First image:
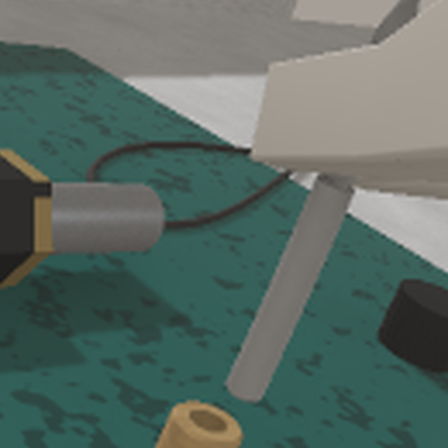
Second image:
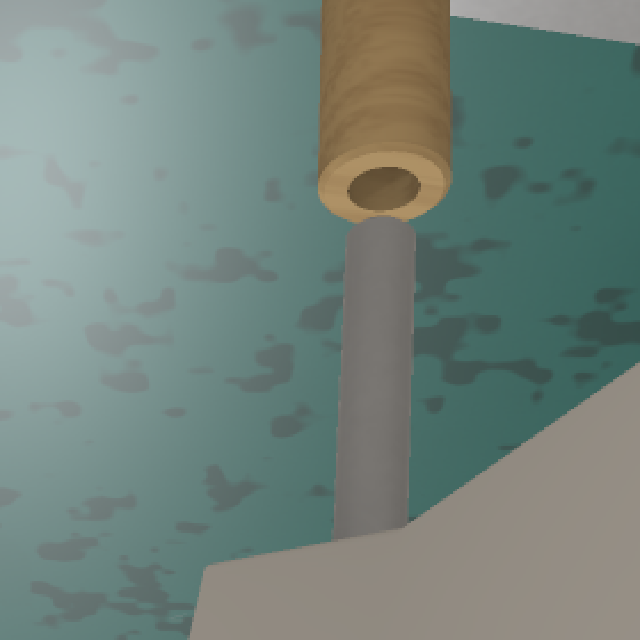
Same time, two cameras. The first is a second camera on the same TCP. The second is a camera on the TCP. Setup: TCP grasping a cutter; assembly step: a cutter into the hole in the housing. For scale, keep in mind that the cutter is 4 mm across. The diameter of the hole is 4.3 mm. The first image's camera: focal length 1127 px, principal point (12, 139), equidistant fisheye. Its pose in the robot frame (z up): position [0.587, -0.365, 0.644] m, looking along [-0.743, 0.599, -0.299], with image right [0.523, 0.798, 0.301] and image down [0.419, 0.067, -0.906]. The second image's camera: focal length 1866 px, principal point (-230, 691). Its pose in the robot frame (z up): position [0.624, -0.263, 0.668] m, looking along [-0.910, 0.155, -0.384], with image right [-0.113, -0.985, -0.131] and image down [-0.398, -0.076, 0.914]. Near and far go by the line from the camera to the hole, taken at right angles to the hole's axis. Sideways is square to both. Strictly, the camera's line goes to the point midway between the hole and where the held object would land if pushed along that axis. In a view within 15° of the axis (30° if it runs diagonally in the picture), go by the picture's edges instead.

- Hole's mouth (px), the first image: (208, 421)
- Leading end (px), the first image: (242, 393)
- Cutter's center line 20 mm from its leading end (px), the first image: (322, 215)
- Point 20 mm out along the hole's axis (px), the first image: (284, 251)
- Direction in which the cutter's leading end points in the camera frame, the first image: [-0.31, 0.91, 0.28]
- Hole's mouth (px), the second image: (383, 189)
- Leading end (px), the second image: (380, 232)
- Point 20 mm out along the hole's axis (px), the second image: (382, 470)
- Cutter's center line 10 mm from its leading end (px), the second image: (375, 374)
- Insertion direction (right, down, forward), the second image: [0.13, -0.91, 0.38]
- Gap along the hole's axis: 5 mm
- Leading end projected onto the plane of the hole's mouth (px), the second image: (381, 168)
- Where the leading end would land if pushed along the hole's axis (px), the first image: (224, 431)
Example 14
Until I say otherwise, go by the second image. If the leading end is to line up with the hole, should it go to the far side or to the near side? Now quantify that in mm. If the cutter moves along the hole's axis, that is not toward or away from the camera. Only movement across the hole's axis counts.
2 mm to the far side
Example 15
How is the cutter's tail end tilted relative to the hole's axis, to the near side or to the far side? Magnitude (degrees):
0°
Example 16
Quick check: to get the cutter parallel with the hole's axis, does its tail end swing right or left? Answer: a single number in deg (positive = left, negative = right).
-1
